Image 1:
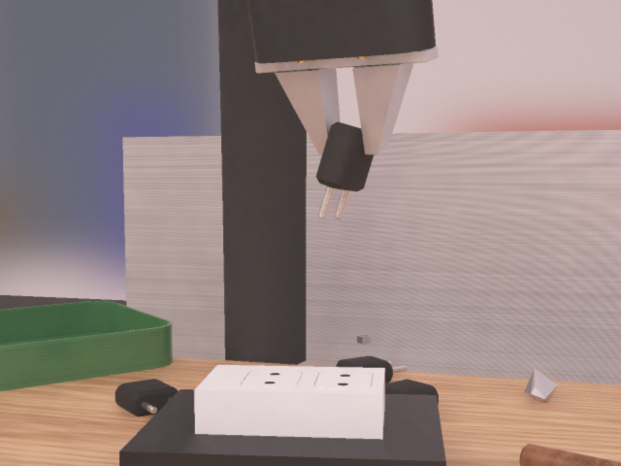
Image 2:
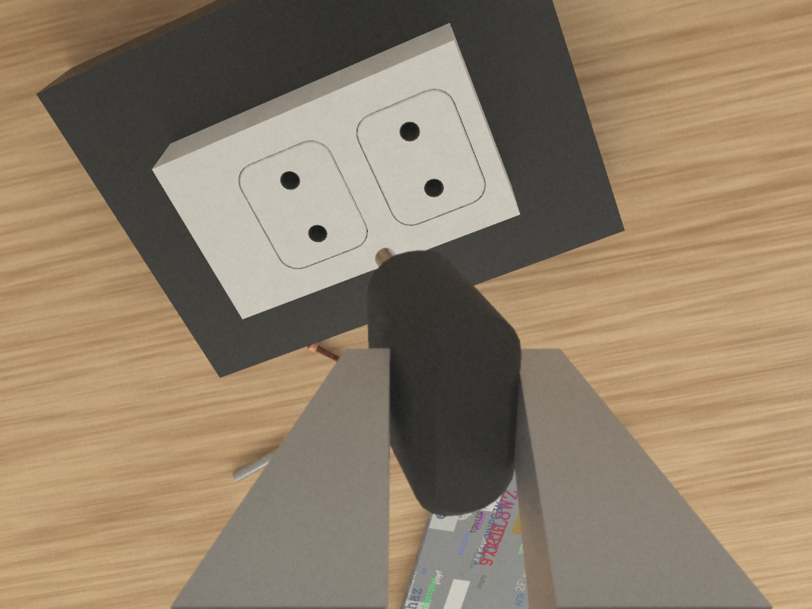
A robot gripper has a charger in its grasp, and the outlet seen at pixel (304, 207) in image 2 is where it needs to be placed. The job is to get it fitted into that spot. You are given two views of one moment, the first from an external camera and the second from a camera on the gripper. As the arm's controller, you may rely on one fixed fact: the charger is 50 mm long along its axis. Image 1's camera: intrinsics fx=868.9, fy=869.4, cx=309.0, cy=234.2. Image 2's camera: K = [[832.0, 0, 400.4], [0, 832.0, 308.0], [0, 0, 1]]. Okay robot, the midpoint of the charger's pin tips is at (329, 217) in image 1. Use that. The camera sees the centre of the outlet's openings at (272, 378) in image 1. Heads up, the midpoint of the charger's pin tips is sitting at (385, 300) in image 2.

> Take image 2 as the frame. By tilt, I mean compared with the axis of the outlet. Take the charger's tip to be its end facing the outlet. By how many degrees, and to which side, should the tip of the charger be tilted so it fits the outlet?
15° to the right
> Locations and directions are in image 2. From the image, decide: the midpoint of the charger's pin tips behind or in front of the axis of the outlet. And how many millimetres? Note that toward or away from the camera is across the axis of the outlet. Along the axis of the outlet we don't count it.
In front, 21.1 mm
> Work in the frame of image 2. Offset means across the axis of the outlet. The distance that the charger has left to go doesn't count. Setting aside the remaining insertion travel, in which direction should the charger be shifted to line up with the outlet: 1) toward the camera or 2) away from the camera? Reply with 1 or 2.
2
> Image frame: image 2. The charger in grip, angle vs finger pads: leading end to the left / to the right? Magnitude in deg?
Left, 16 degrees
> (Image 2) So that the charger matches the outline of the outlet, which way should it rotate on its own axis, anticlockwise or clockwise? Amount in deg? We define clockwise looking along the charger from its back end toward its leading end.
Anticlockwise, 23 degrees
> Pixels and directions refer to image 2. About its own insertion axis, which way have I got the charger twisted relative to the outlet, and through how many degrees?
Clockwise, through 23 degrees.
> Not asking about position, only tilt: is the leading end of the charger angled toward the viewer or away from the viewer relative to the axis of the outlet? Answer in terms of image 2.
Away
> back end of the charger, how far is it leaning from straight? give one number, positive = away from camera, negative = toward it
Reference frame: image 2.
-8°
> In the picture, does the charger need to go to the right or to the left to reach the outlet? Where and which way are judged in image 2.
It needs to go to the left.
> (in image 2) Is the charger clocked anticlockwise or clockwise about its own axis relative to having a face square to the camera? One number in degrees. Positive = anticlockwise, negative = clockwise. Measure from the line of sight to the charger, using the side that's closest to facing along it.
-29
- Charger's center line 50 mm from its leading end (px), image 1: (356, 127)
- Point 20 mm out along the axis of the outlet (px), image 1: (272, 341)
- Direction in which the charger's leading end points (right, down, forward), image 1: [-0.28, 0.95, 0.14]
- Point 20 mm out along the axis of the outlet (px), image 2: (297, 235)
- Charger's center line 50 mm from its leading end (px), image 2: (472, 429)
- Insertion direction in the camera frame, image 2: [0.00, -0.50, 0.86]
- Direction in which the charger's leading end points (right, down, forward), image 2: [-0.28, -0.41, 0.87]
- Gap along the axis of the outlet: 86.6 mm
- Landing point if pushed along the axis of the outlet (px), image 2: (390, 154)
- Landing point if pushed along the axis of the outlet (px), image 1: (330, 377)
